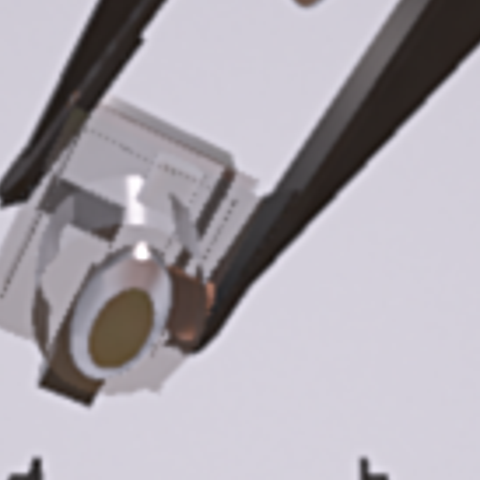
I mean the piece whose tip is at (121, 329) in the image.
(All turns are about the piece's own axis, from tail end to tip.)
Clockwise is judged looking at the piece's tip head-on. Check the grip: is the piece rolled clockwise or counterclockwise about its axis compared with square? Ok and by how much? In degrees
Counterclockwise, 18 degrees
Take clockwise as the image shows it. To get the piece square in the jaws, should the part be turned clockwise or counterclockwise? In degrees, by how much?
Clockwise, 18 degrees
